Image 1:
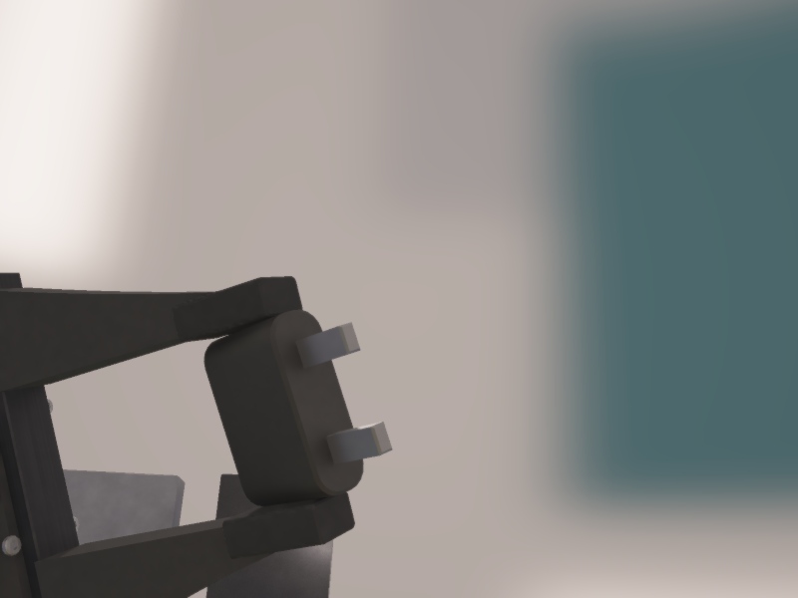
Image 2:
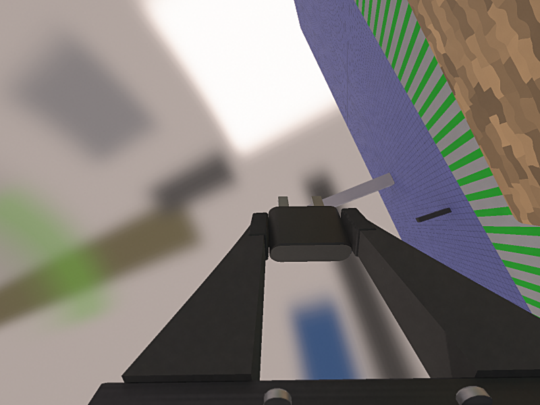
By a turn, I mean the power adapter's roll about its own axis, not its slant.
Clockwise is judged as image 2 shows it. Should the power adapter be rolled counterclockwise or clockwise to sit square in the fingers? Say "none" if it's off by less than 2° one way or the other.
Counterclockwise
